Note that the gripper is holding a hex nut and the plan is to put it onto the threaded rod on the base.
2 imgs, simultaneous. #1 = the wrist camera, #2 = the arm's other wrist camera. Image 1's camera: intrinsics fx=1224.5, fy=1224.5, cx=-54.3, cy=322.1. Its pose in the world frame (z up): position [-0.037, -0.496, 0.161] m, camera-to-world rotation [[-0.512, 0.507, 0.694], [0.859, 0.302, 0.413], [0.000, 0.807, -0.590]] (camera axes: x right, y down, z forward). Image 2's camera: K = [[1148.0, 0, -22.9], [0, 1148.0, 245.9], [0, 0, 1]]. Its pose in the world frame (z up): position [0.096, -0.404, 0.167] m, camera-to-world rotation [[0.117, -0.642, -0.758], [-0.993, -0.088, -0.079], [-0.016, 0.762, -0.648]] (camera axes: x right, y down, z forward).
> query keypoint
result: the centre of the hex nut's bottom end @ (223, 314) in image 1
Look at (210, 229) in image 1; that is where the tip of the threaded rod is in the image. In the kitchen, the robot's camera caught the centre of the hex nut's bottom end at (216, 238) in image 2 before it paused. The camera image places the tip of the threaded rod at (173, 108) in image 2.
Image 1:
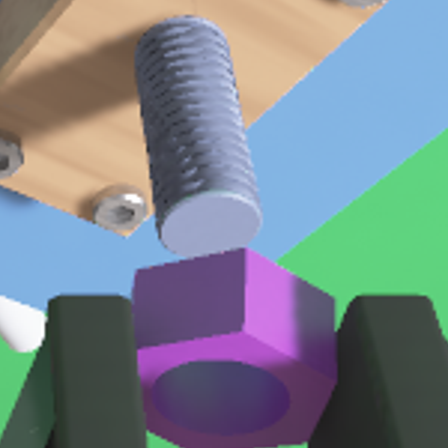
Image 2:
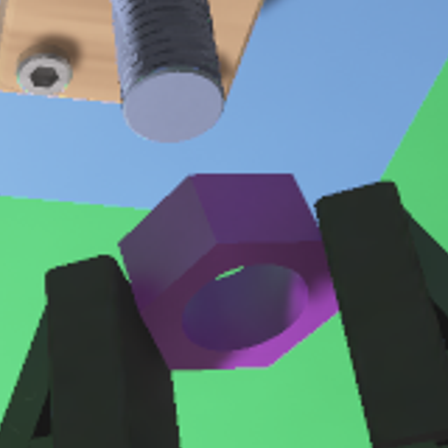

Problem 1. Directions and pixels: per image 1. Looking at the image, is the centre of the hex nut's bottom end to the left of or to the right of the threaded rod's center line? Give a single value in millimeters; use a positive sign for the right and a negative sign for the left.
0

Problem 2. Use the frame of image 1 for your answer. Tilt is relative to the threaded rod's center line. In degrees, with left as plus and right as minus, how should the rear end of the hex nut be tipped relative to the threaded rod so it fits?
-10°

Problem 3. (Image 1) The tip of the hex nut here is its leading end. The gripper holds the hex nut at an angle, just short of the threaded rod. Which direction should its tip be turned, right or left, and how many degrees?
Left, 10 degrees

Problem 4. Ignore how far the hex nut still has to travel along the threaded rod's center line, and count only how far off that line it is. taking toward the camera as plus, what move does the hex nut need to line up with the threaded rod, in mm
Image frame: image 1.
-5 mm

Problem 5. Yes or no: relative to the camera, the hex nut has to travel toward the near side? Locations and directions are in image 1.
No
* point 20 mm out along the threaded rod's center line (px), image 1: (240, 411)
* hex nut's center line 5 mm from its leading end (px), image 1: (221, 363)
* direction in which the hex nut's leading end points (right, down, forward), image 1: [0.17, -0.80, 0.58]
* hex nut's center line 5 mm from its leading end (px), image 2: (232, 279)
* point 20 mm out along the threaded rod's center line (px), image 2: (196, 272)
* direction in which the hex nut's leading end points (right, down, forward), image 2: [-0.14, -0.71, 0.69]
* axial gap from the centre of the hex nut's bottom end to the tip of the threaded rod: 13 mm
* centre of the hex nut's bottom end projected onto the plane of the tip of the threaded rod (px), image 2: (199, 135)
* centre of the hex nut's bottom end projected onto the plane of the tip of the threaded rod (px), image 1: (204, 197)
